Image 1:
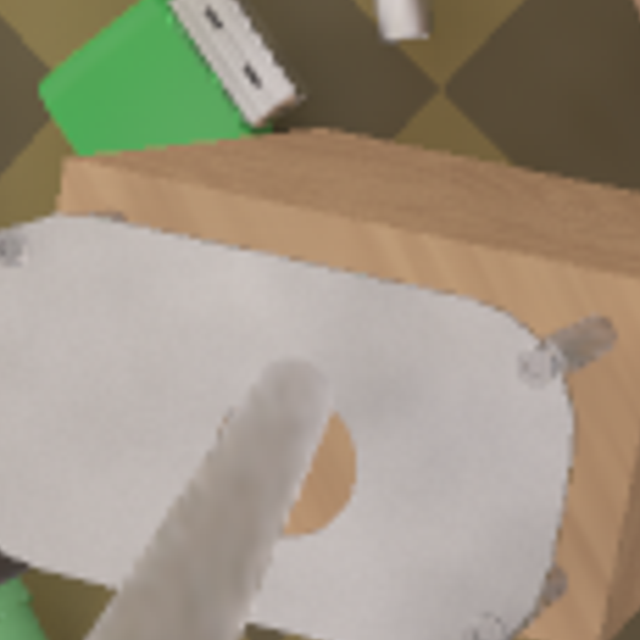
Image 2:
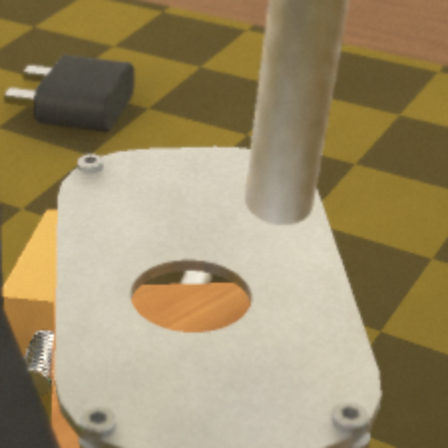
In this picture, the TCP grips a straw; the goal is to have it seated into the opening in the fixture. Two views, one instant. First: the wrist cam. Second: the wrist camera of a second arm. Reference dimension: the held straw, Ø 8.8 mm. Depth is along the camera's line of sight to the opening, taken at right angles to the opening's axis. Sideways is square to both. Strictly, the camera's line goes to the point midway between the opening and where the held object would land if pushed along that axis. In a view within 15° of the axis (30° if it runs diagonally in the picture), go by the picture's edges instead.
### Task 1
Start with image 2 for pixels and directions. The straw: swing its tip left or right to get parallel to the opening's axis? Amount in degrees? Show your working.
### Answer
Tip at [278, 200]
20 mm back along its center line: [296, 84]
If it were straight, that would be at [284, 63]
The difference has a component of 10.7 px right
At about 8.36 px/mm, that's 10.7 / 8.36 = 1.3 mm
Its back end leans asin(1.3 / 20) = 4° that way, so its tip points left
Answer: right, 4°
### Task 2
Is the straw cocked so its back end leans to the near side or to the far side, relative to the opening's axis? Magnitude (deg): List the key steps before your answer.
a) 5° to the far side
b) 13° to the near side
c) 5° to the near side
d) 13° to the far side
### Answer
If it were straight, the straw would be seen about 58° from end-on
It's seen about 45° from end-on
Its back end leans 58 - 45 = 13° to the near side, so its tip points to the far side
Answer: b
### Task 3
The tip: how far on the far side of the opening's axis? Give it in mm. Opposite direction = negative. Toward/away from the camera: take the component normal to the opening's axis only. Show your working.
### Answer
Image 2: tip at [278, 200], opening at [190, 294]
Image 1: tip at [291, 400], opening at [284, 462]
Let g be the gap along the axis, d the offset away from image 2's camera, and s the offset to the right in image 2
s ≈ 11.5 mm
In image 2 it looks 12.5 mm out along the axis: 0.81 g + 0.59 d - 0.02 s = 12.5
In image 1 it looks -5.6 mm across the axis (down is positive): -0.7 d - 0.71 s = -5.6
Solving: g = 18.4 mm, d = -3.7 mm
Answer: -3.7
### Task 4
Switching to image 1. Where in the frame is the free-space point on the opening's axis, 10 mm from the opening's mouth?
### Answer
[255, 476]
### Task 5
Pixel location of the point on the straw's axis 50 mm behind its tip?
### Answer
[246, 486]
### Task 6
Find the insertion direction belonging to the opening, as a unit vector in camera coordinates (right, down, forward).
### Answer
[0.30, -0.18, 0.94]
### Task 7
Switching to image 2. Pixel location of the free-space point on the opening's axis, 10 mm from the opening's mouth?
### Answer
[191, 235]
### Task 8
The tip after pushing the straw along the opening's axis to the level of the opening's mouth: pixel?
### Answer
[274, 315]
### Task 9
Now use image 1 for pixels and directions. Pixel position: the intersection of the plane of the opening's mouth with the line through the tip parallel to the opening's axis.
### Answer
[344, 378]
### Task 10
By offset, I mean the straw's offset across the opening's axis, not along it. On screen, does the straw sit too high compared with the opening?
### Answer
Yes
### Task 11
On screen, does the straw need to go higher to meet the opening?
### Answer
No
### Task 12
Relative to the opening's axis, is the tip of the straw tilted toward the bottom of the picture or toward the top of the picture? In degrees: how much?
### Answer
up, 7°
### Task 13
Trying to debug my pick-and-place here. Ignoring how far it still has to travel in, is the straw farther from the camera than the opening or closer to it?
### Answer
Closer
